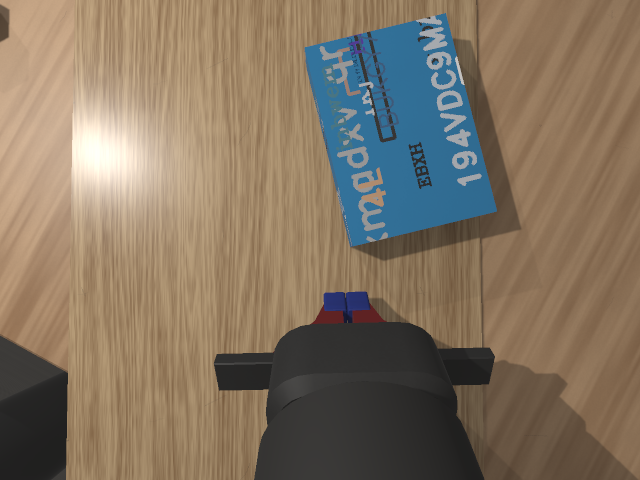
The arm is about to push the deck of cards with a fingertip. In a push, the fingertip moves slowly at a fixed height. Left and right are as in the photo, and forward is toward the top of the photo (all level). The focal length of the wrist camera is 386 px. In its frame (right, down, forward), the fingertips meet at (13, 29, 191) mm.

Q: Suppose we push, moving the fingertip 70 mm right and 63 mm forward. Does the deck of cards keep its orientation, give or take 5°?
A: No
